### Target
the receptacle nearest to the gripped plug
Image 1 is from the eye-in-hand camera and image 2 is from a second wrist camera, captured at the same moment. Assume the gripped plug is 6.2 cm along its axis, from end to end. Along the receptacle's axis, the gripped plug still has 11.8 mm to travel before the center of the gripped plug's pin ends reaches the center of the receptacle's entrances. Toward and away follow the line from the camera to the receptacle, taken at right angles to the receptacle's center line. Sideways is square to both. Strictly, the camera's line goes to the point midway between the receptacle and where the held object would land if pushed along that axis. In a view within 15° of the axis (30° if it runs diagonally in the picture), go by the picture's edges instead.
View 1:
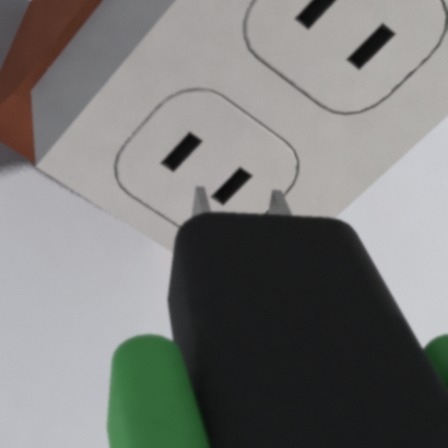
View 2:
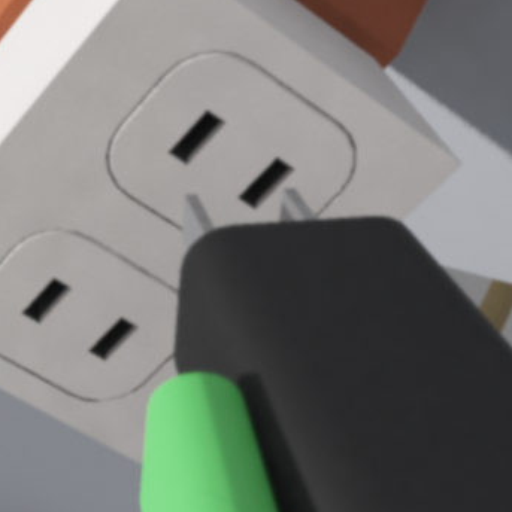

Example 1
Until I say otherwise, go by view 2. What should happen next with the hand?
Tilt the gripped plug's back end 6° left, pivoting on its tip. Turn it 36° clockwise, as seen from its back end. Shift the gripped plug 1.8 mm right. Then guide it straight in.
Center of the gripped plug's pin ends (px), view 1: (235, 202)
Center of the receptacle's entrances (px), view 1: (206, 169)
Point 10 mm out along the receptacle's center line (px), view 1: (221, 198)
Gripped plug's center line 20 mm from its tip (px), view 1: (260, 279)
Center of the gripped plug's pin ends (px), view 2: (236, 210)
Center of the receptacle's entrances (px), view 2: (231, 160)
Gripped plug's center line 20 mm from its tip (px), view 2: (295, 309)
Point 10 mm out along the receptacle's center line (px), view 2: (248, 200)
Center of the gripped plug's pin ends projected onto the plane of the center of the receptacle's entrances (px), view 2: (218, 163)
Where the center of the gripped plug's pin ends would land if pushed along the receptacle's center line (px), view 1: (216, 167)
